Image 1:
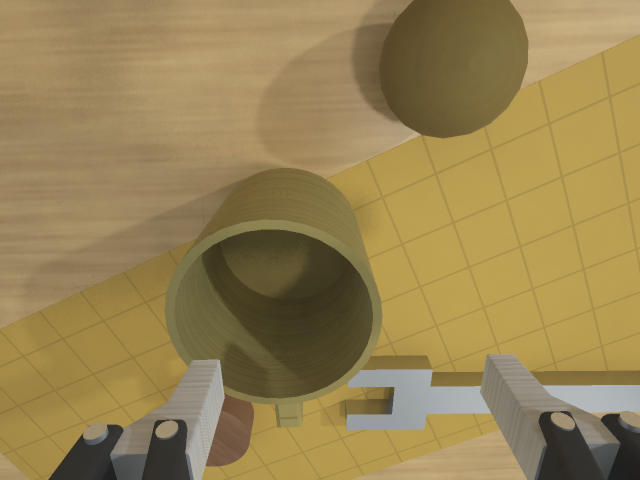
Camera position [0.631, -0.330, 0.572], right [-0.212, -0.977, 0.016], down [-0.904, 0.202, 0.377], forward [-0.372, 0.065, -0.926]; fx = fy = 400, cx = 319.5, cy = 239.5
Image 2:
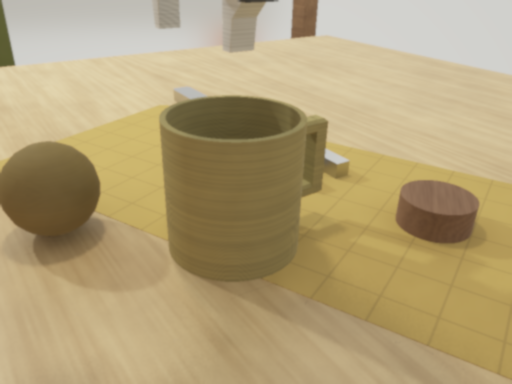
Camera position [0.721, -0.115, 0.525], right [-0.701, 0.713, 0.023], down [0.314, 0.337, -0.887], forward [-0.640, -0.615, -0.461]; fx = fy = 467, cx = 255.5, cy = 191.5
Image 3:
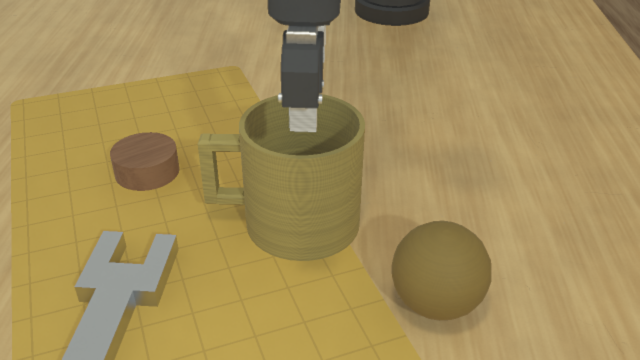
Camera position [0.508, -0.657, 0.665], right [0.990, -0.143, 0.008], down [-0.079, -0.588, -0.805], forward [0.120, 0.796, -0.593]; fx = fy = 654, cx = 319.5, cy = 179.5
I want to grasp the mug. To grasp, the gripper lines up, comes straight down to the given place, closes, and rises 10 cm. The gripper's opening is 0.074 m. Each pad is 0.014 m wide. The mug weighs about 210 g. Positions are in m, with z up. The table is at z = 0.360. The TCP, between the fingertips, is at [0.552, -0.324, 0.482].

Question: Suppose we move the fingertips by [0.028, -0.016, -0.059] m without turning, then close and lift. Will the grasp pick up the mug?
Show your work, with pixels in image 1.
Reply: Open fingertips: [271, 211] and [460, 208]
Their height above the table: 0.063 m
Way in: a finger hits the mug at [242, 223].
Answer: No.
